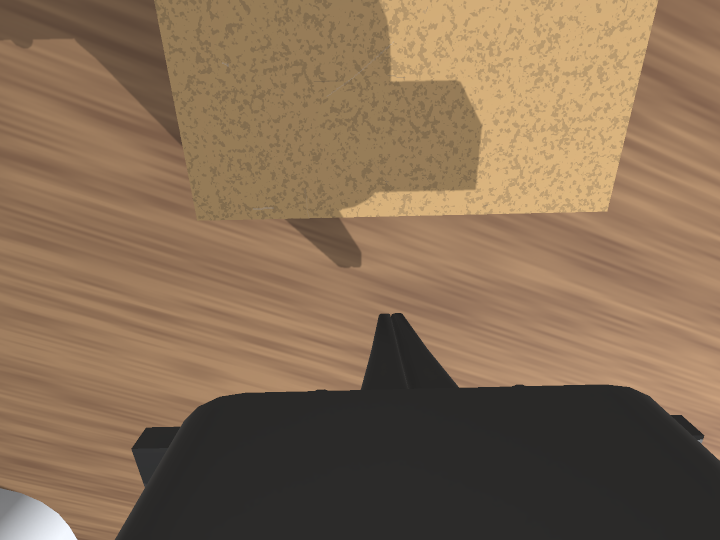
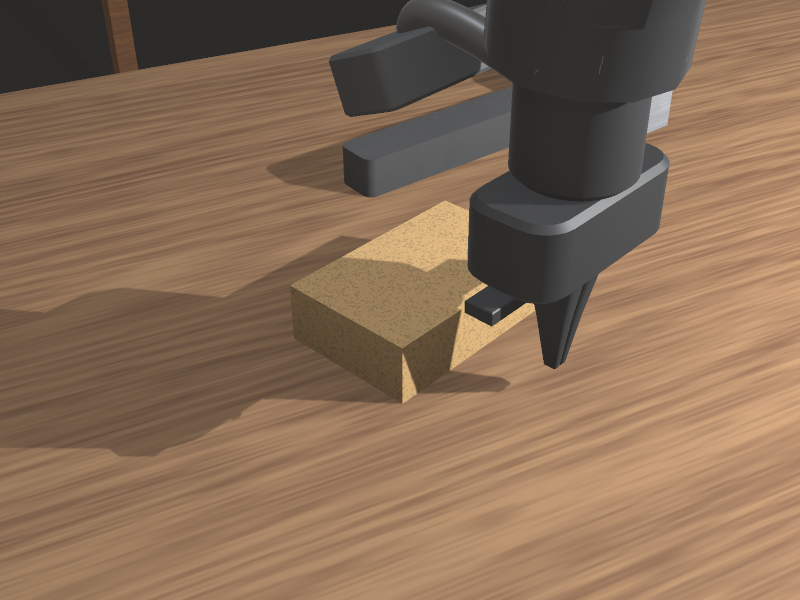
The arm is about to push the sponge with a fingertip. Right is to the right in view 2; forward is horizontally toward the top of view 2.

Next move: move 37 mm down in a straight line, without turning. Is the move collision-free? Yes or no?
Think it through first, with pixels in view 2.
Path of the gripper's tip: (554, 363) to (547, 431)
Height above the table: 13 mm to -24 mm
After 13 mm, a finger hits the table at (543, 389).
Answer: No
